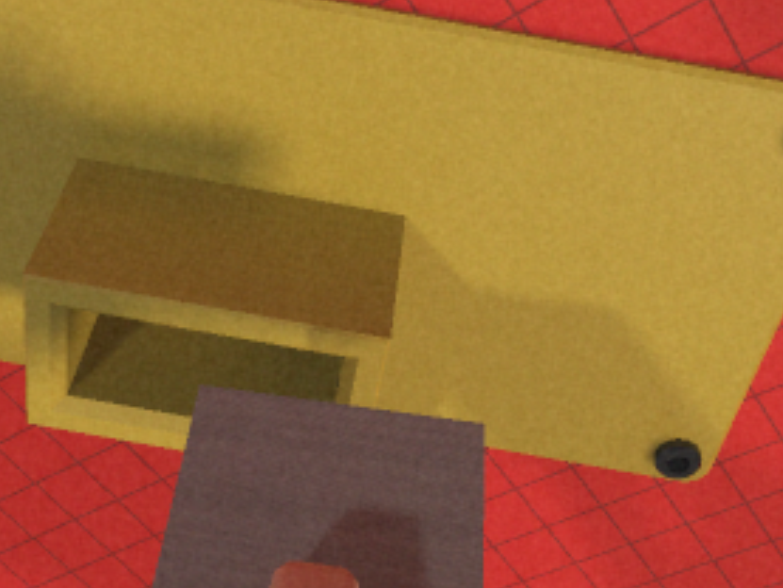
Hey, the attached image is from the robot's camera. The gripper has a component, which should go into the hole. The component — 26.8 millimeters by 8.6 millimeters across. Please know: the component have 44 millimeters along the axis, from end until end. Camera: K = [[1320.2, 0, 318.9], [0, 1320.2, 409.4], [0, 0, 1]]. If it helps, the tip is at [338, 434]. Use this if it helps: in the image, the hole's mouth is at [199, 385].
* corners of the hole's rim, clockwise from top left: [63, 315], [343, 365], [326, 450], [63, 403]
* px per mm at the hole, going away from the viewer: 6.5
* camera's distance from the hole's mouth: 15.2 cm
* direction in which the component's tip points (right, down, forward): [0.10, -0.70, 0.71]

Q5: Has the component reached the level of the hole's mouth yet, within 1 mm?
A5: no
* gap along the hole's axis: 20 mm
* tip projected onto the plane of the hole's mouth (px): [357, 306]

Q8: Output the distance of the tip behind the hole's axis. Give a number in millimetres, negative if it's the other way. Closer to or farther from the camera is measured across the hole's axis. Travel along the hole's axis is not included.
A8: -16

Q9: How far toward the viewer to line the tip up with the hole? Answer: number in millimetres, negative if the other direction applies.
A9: -16

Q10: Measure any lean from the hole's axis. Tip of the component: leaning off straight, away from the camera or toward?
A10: Toward

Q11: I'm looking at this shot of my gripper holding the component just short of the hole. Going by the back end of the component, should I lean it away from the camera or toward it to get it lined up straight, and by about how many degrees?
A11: Toward the camera, 3°

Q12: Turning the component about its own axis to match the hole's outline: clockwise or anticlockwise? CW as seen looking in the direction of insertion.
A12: clockwise
